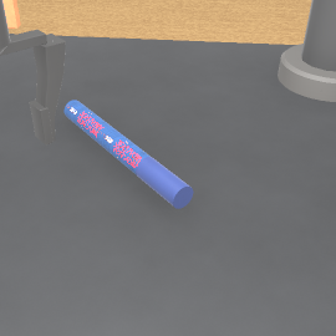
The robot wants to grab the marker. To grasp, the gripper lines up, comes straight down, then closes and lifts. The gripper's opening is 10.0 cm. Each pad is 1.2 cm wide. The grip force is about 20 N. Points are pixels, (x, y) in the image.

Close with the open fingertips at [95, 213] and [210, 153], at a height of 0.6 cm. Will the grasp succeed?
Yes
